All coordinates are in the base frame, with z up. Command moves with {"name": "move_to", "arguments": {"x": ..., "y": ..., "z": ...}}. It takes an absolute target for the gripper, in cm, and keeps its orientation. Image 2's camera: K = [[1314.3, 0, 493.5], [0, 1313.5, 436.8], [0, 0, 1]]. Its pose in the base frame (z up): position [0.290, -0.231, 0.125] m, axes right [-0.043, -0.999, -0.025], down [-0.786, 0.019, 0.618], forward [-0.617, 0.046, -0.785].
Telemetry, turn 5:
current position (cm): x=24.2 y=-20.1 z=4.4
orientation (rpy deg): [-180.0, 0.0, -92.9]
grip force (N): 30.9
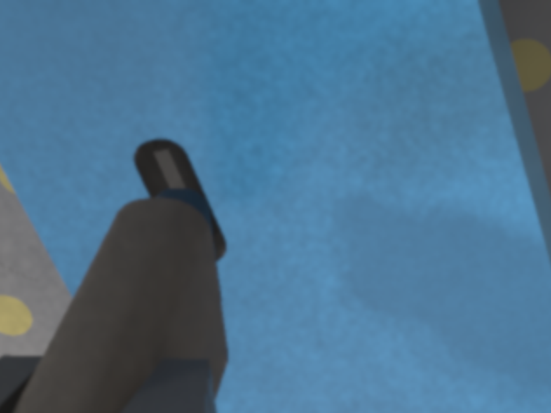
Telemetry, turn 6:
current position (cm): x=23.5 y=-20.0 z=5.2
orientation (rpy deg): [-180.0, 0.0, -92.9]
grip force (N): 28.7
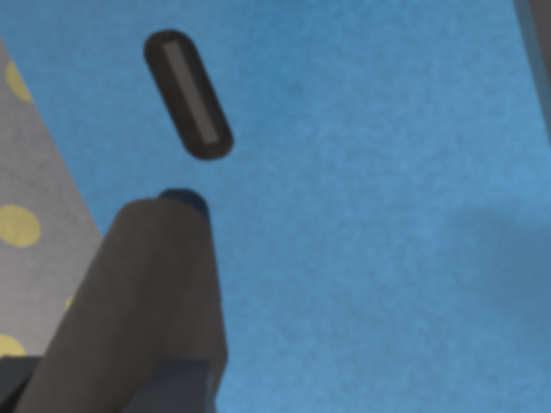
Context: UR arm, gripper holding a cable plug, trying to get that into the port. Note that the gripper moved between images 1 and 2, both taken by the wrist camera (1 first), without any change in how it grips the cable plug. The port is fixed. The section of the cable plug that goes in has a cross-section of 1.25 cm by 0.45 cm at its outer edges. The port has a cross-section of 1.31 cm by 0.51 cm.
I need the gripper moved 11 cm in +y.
{"name": "move_to", "arguments": {"x": 23.5, "y": -9.0, "z": 5.2}}
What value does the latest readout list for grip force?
28.7 N
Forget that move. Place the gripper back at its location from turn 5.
{"name": "move_to", "arguments": {"x": 24.2, "y": -20.1, "z": 4.4}}
